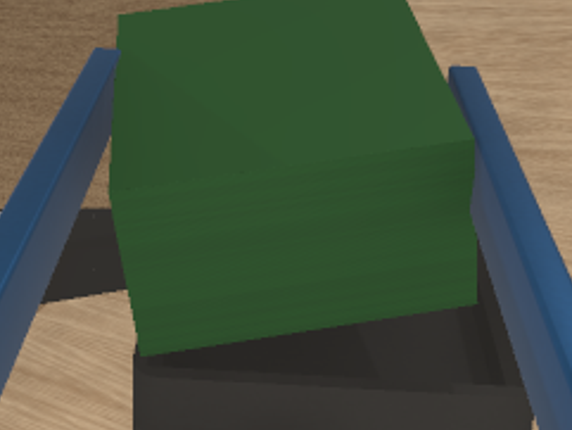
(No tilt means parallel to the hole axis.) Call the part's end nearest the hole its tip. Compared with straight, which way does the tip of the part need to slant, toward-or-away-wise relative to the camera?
Toward the camera

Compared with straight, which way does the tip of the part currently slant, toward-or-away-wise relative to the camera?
Away from the camera

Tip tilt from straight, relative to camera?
10° away from the camera.

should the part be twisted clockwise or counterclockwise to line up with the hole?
clockwise

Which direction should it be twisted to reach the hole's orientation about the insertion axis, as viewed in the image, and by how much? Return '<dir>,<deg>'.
clockwise,8

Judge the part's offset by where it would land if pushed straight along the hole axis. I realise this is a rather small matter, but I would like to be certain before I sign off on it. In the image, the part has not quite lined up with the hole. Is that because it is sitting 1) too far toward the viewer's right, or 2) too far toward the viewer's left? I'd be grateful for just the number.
2

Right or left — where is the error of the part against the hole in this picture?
Left

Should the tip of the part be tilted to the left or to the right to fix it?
The tip should be tilted to the left.

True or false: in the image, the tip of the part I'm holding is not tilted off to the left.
True

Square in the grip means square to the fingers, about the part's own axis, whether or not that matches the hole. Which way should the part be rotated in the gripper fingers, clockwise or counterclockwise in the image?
Clockwise

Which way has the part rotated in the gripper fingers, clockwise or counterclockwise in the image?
Counterclockwise

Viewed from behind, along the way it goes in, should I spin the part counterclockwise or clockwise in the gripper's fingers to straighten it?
clockwise
